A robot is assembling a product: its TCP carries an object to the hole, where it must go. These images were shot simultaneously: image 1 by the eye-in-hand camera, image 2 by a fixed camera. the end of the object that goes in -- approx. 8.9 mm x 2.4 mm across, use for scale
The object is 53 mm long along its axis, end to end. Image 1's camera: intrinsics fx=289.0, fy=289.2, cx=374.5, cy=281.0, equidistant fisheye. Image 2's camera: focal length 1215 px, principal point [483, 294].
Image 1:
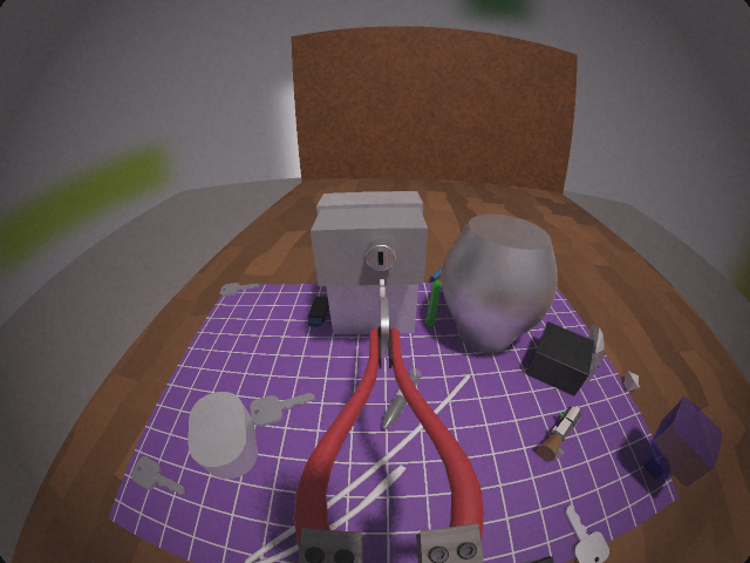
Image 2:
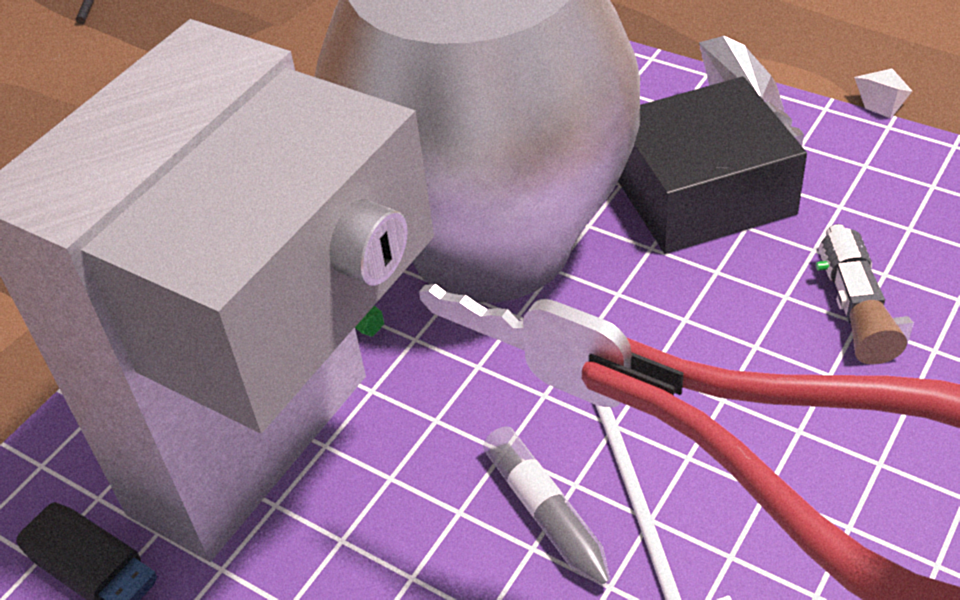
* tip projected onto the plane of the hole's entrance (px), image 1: [381, 273]
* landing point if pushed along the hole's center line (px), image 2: [393, 280]
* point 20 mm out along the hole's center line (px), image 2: [458, 277]
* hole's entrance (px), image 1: [380, 258]

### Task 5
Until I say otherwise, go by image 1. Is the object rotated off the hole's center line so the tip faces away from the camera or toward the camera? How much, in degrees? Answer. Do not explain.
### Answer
0°

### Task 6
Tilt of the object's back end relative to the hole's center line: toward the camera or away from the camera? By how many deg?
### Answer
0°
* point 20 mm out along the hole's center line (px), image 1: [381, 276]
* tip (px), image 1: [381, 281]
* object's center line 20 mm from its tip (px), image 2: [495, 321]
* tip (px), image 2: [422, 292]
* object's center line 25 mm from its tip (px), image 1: [383, 307]

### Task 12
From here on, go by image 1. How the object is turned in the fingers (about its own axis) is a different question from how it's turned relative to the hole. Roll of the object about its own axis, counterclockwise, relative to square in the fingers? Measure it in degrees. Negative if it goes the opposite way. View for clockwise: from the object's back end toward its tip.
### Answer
0
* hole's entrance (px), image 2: [385, 249]

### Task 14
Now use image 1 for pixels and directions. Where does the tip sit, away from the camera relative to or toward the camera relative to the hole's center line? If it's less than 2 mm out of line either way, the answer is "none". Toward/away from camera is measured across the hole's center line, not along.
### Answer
away

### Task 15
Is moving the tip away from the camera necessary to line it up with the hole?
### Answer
no

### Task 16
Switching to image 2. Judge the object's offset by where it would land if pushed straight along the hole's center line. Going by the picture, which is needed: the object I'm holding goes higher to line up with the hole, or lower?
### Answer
higher

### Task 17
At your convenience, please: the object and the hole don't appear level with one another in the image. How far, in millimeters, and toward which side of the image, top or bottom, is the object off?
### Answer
Toward the bottom, 6.2 mm
